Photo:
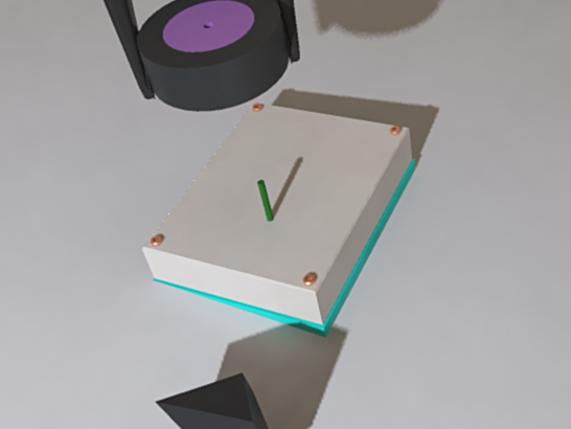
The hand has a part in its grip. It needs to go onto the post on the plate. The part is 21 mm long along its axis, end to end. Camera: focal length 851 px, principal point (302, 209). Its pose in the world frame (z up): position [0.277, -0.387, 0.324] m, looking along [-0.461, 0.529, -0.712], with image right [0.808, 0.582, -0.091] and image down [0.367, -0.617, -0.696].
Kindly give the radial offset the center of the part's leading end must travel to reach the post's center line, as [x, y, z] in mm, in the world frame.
[7.3, -0.6, 0.5]
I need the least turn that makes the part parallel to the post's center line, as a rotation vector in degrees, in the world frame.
[0, 0, 0]
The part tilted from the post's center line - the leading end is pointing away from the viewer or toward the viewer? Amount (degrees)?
0 degrees
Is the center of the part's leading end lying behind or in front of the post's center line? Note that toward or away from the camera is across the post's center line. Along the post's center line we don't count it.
behind
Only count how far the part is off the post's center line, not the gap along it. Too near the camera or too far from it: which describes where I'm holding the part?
Too far from it.
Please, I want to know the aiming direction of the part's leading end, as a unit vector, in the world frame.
[0.07, 0.01, -1.00]
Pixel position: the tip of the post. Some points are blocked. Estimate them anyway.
(260, 182)
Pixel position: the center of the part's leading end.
(220, 69)
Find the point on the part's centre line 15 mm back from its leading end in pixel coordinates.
(212, 38)
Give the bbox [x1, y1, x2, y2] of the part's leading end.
[152, 30, 289, 112]
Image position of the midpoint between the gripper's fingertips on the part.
(222, 76)
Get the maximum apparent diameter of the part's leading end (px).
141
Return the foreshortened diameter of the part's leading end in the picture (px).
77
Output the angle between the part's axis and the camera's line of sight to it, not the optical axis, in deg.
57
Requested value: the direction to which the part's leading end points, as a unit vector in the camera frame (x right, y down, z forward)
[0.16, 0.71, 0.68]
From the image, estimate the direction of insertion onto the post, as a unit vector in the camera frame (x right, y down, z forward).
[0.16, 0.71, 0.68]
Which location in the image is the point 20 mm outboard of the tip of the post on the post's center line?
(252, 149)
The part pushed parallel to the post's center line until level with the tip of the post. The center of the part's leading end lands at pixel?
(249, 176)
